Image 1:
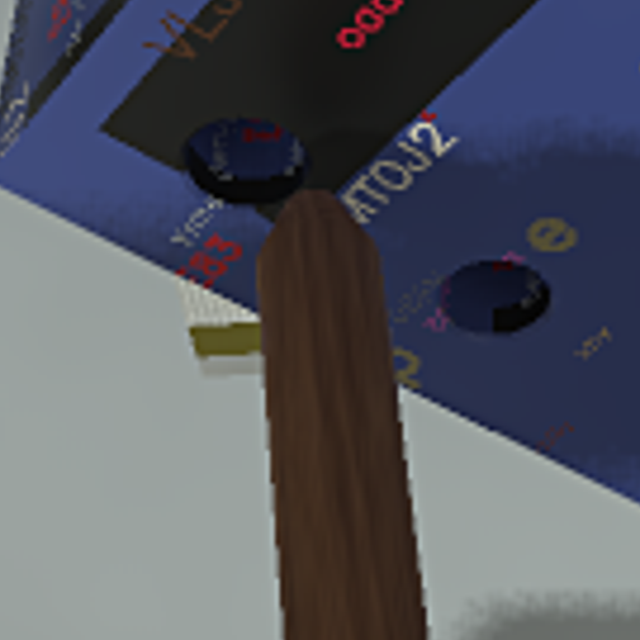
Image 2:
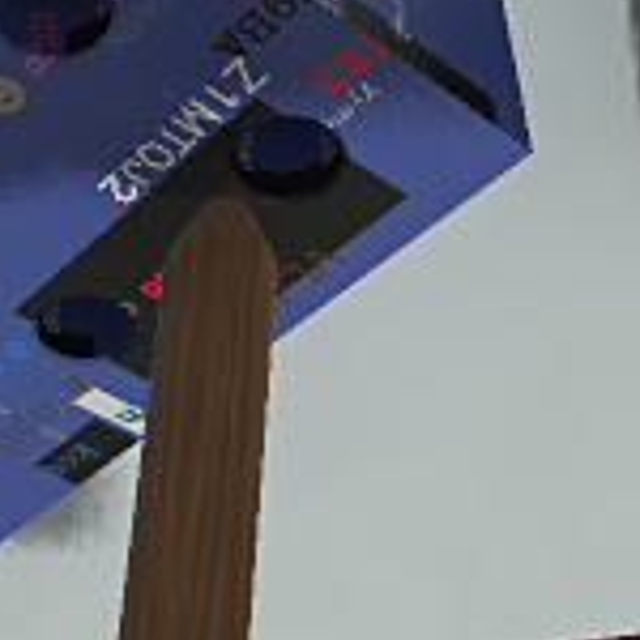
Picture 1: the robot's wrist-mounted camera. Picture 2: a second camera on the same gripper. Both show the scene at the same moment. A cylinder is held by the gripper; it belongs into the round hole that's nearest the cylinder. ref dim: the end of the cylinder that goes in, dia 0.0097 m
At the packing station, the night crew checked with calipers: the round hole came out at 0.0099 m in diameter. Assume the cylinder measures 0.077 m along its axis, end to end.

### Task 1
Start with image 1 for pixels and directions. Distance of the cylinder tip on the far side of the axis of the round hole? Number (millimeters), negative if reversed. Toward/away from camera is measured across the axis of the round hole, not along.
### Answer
-1.6
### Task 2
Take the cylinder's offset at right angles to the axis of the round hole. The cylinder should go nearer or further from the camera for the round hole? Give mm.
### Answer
Further, 1.6 mm.
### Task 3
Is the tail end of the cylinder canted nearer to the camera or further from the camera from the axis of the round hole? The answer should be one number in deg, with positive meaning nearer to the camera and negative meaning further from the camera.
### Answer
+1.7
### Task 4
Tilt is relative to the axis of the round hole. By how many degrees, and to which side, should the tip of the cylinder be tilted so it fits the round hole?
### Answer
6.2° to the right
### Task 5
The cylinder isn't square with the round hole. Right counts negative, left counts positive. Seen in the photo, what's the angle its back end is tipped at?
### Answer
-6.2°
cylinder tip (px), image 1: (312,210)
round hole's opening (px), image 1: (246,168)
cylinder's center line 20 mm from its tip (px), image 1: (332,407)
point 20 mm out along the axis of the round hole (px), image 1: (230,359)
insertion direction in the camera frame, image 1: [0.00, -0.83, 0.55]
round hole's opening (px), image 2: (288,162)
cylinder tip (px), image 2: (226,216)
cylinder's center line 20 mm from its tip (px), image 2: (207,397)
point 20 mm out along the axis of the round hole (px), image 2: (302,335)
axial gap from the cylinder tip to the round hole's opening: 5.7 mm
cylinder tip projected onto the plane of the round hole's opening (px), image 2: (223,170)
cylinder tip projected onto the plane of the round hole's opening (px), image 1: (315,159)
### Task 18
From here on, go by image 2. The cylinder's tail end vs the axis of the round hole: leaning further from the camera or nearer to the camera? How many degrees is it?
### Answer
further, 0.2°
